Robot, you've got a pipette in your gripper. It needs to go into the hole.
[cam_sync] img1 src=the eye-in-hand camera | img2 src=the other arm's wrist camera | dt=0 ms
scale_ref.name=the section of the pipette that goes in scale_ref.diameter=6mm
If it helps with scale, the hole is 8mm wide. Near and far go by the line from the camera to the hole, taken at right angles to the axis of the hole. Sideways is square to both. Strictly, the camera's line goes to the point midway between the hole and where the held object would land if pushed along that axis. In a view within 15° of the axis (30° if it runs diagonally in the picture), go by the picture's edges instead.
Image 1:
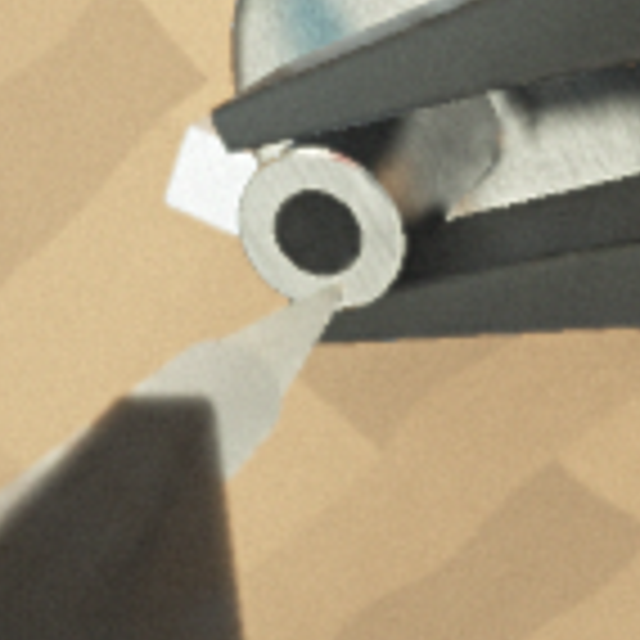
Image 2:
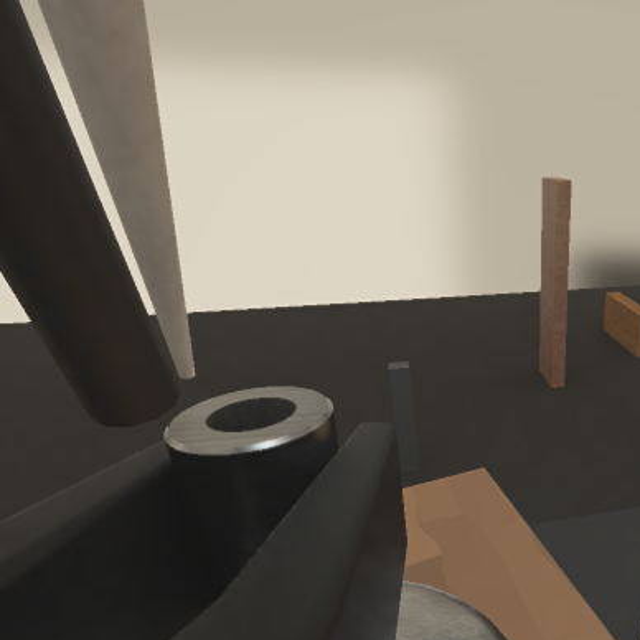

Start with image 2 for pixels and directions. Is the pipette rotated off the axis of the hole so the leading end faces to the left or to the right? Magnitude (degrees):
Left, 0.9°
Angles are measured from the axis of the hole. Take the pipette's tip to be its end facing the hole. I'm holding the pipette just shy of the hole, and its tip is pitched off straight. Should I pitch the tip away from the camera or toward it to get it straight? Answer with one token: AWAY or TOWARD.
TOWARD
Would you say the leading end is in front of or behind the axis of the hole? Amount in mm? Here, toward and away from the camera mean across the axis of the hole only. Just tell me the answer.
In front, 0.4 mm
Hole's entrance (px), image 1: (317, 233)
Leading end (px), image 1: (340, 286)
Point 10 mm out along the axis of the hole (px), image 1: (271, 277)
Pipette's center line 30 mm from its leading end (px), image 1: (234, 385)
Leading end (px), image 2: (187, 375)
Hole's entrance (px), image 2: (252, 413)
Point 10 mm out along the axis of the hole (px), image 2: (230, 312)
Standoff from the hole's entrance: 5.0 mm
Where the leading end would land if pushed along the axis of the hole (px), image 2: (200, 425)
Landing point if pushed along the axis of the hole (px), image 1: (360, 264)
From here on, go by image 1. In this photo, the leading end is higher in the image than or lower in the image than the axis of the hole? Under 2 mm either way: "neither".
Lower
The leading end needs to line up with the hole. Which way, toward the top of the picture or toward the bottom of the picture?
Up
